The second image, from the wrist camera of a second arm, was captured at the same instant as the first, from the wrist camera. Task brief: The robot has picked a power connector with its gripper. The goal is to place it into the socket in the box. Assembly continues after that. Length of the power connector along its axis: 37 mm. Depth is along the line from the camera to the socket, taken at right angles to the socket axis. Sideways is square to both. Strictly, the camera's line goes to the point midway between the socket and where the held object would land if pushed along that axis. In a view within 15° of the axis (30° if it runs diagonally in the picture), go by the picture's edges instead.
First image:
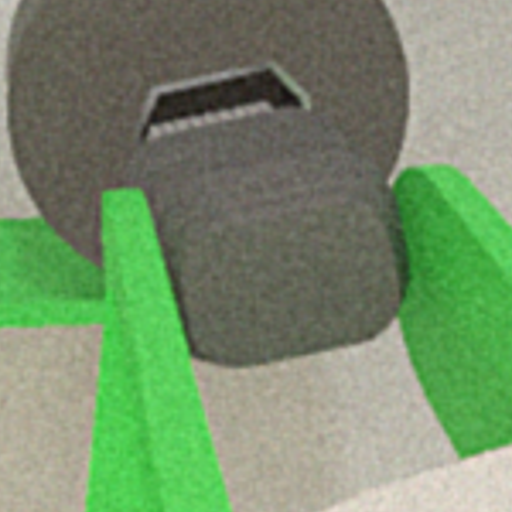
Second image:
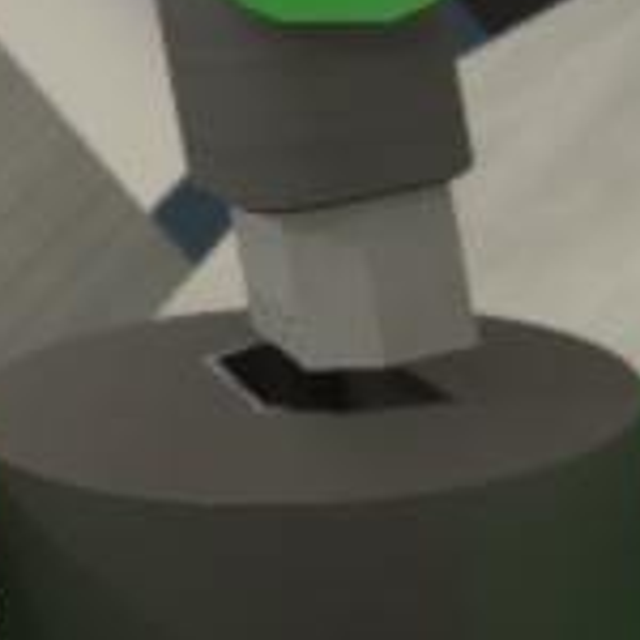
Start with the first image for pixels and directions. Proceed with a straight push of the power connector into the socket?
Not yet. Swing the power connector's tail end 5° further from the camera, pivoting on its leading end. Shift the power connector 0.25 cm to the right and 0.22 cm nearer to the camera. Then guide it straight in.
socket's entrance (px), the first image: (222, 125)
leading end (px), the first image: (217, 159)
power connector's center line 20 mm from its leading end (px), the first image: (251, 219)
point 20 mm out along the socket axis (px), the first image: (259, 194)
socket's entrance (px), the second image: (312, 372)
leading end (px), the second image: (350, 333)
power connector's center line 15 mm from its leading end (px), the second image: (316, 145)
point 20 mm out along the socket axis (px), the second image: (290, 122)
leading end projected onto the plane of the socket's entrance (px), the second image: (354, 375)
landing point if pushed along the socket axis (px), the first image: (212, 148)
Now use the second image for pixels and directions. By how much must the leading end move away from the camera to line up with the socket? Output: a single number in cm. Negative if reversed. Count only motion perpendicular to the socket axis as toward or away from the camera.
0.10
